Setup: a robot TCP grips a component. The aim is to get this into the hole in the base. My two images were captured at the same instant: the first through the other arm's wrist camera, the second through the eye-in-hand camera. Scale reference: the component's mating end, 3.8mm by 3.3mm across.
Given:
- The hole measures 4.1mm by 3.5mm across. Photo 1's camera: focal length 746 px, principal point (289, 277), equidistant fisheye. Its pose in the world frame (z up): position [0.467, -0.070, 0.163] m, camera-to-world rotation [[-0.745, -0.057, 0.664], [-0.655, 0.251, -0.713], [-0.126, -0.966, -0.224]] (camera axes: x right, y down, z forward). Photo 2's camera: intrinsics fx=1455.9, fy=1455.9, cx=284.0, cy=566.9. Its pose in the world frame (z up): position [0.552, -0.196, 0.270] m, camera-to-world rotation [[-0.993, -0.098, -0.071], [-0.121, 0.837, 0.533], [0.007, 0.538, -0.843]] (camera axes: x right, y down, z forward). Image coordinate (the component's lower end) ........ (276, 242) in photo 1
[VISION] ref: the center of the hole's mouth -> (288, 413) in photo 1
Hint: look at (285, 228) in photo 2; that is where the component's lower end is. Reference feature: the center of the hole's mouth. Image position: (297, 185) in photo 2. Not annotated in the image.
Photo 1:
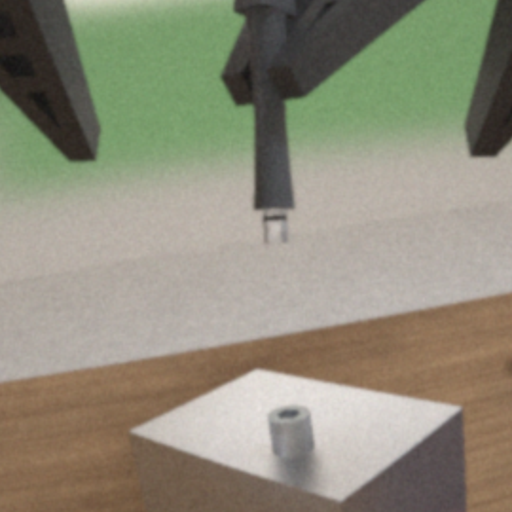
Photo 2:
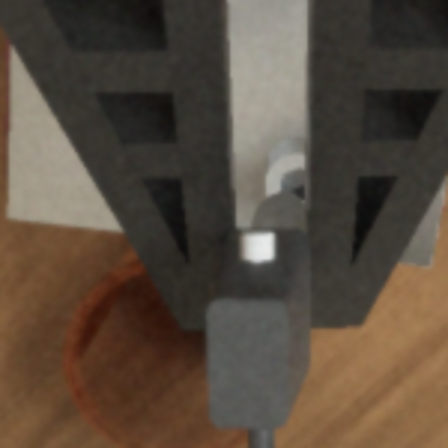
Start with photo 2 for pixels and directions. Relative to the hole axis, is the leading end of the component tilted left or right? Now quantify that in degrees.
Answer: Right, 2°
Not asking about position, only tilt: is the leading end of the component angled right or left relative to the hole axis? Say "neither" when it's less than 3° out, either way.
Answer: neither
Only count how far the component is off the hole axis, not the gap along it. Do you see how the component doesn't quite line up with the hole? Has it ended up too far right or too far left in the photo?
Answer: It's ended up too far left.
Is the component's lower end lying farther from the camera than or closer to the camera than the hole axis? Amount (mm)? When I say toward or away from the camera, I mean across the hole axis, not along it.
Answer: Closer, 4.6 mm
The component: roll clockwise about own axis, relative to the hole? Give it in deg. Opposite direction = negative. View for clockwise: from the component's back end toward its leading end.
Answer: -7
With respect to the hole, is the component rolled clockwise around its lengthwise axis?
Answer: No
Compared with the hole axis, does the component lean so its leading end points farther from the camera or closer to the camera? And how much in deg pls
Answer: Farther, 12°
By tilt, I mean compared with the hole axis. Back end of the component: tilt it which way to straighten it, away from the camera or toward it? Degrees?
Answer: Away from the camera, 12°
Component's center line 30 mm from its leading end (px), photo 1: (267, 53)
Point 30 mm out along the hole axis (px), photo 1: (263, 226)
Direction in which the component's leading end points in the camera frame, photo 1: [0.05, 1.00, 0.03]
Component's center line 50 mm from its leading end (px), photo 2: (253, 347)
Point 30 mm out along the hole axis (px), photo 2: (302, 291)
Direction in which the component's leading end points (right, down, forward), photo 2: [0.04, -0.36, 0.93]
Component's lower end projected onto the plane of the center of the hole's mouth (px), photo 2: (283, 143)
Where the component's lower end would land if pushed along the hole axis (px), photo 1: (297, 401)
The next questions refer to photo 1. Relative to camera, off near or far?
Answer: Far
